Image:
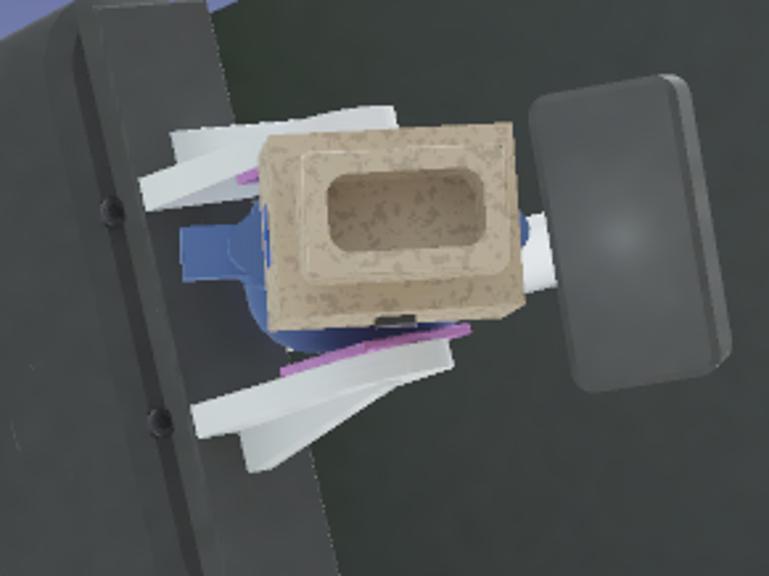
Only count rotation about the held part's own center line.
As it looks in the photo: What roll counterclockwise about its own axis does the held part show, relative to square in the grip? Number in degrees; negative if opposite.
-9.2

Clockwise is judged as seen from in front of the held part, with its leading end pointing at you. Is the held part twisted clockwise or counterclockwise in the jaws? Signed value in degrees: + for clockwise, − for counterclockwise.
9.2

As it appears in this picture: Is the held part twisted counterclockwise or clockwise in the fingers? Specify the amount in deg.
9.2° clockwise

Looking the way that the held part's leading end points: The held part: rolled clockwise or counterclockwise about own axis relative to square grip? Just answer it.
counterclockwise
